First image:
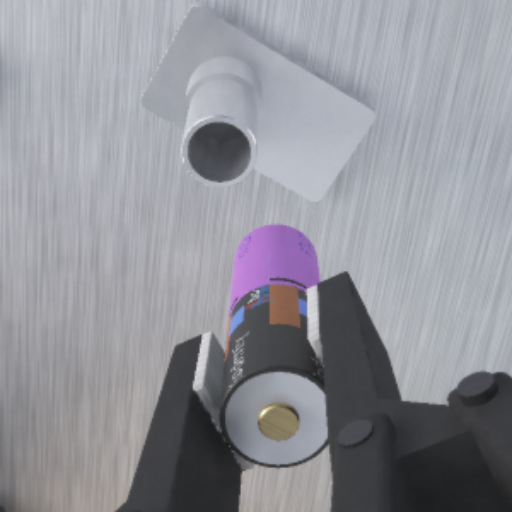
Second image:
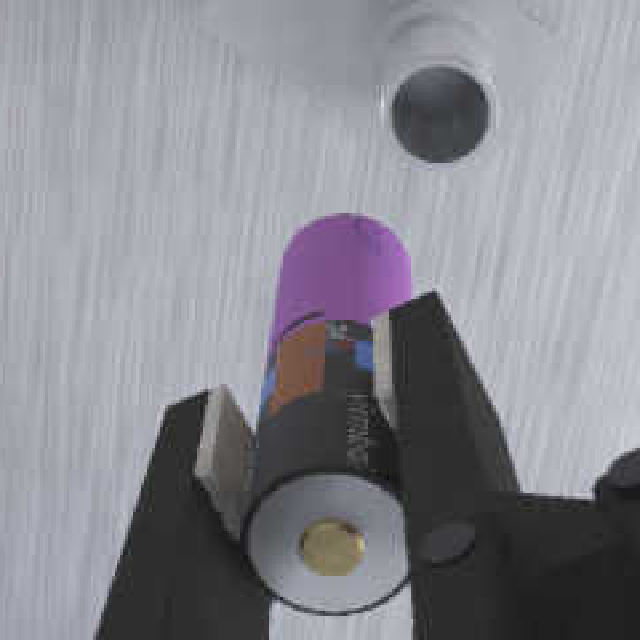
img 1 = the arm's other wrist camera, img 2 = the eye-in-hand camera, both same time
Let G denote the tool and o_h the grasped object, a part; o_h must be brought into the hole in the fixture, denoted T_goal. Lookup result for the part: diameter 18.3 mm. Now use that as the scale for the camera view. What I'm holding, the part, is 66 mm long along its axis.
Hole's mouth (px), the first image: (219,152)
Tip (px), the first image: (275,263)
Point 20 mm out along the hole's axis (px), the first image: (216,177)
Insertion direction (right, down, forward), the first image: [-0.03, -0.48, 0.88]
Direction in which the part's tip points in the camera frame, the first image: [-0.02, -0.40, 0.92]
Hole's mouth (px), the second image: (440,115)
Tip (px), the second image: (345,273)
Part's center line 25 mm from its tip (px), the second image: (341,356)
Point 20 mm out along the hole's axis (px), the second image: (443,140)
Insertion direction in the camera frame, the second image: [0.03, -0.36, 0.93]
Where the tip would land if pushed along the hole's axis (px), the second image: (360,136)
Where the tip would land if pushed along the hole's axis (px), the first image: (270,138)
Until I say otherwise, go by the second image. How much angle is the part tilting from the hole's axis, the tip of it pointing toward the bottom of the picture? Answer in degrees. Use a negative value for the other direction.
-5
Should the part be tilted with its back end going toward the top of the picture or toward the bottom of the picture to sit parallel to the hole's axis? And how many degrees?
5° up
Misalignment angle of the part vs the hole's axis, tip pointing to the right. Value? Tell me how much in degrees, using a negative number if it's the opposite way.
-1
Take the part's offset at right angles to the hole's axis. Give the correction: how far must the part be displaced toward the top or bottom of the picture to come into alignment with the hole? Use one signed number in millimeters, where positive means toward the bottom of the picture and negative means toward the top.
-4.2 mm
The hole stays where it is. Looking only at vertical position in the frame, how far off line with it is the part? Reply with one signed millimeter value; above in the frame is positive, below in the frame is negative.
-4.2 mm
